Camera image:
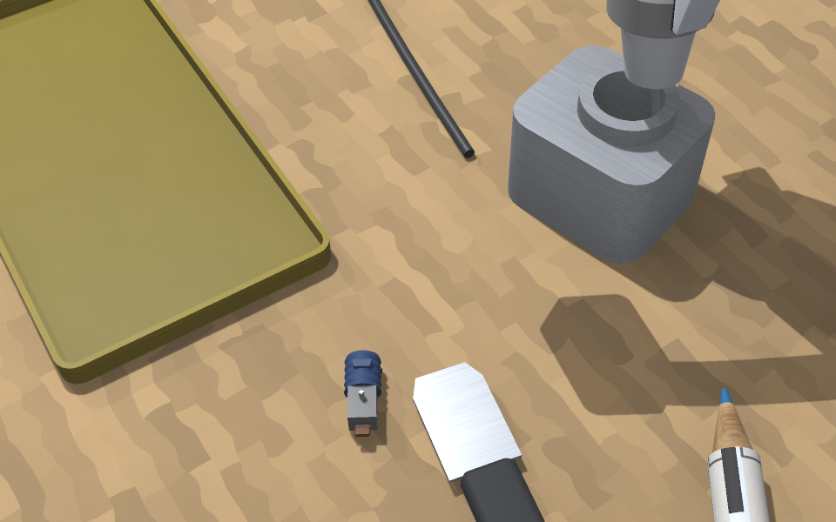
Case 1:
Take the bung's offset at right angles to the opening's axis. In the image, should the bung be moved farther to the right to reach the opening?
No

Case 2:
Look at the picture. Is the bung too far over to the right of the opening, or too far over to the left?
right

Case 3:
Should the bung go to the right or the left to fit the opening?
It should go to the left.

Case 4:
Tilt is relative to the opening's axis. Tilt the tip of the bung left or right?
Left

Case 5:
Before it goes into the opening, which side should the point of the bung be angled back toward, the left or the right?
It should be angled back toward the left.

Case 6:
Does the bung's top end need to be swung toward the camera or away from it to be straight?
The top end needs to be swung toward the camera.

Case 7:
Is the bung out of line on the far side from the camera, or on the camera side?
On the far side from the camera, 2.1 mm.
